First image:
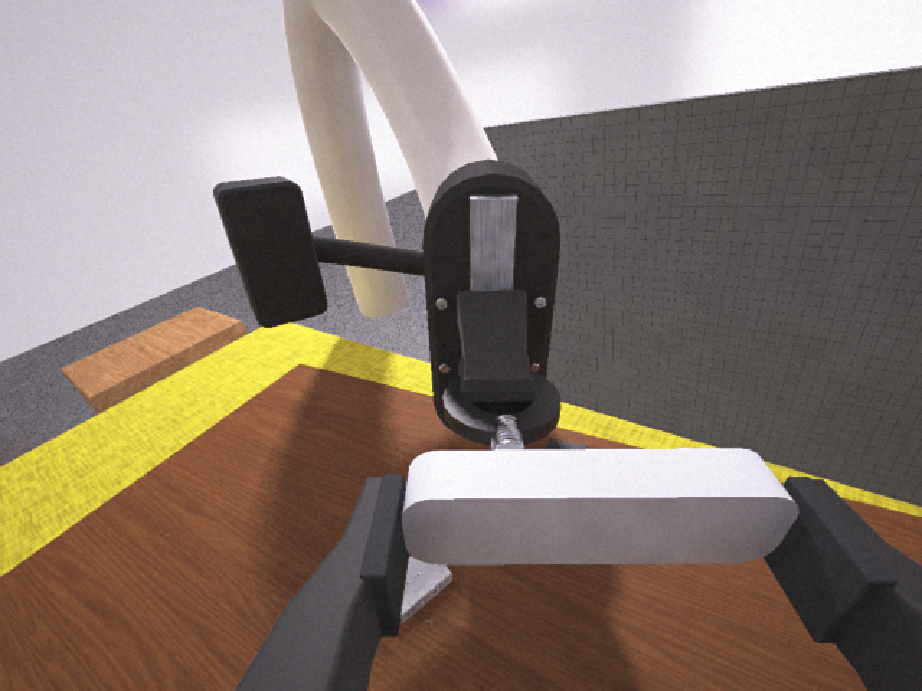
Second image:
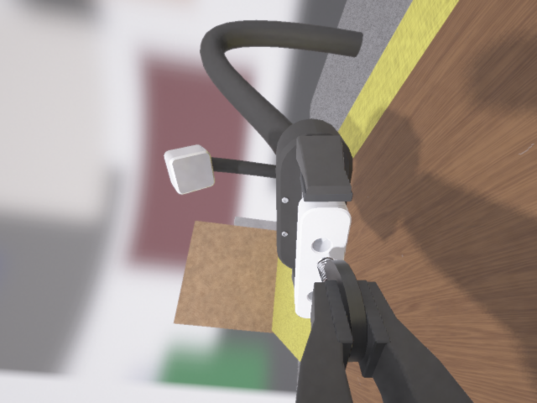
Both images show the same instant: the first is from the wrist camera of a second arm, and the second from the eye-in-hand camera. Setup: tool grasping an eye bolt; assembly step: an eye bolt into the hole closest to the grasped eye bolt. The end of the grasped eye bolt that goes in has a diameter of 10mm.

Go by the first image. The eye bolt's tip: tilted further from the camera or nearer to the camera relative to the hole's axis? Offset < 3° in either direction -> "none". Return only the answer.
nearer
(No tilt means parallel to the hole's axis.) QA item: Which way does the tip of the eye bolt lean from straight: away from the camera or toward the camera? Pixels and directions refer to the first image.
The tip leans 5° toward the camera.
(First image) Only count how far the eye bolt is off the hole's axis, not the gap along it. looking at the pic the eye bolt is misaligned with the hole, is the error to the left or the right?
to the right
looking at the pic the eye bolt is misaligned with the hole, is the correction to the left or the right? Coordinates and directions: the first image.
to the left
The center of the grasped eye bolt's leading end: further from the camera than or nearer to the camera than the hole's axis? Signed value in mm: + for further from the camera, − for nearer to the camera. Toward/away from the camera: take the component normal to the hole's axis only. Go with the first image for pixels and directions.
0.9
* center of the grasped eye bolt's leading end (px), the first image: (508, 455)
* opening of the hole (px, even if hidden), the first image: (501, 480)
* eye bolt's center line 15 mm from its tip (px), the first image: (504, 424)
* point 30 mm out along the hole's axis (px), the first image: (495, 410)
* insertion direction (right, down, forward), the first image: [0.00, 0.55, -0.84]
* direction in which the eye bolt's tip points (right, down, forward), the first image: [0.00, 0.47, -0.88]
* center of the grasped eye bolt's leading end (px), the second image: (325, 263)
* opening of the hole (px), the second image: (322, 246)
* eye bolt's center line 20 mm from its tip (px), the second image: (336, 293)
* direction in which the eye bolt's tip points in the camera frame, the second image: [-0.06, -0.53, 0.85]
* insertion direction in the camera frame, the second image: [0.03, -0.54, 0.84]
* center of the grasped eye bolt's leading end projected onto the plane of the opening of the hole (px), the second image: (322, 250)
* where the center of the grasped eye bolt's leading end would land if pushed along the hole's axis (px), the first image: (511, 482)
